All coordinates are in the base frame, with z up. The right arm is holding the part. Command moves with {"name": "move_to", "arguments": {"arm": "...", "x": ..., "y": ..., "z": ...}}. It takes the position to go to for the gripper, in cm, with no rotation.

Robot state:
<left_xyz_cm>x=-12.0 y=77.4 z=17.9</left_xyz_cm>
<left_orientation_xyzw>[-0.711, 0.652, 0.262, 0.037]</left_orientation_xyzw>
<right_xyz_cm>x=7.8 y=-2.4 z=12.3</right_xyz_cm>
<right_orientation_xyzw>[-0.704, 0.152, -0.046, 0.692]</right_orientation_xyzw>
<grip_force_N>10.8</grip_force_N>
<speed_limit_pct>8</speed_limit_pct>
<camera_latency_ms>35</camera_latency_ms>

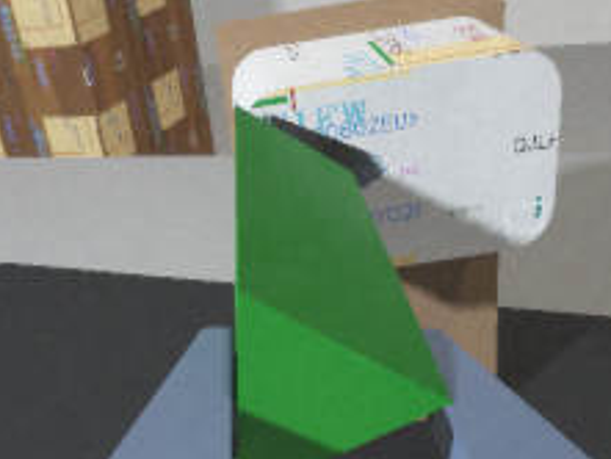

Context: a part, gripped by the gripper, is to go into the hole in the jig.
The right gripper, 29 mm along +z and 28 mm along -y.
{"name": "move_to", "arguments": {"arm": "right", "x": 7.8, "y": -5.2, "z": 15.2}}
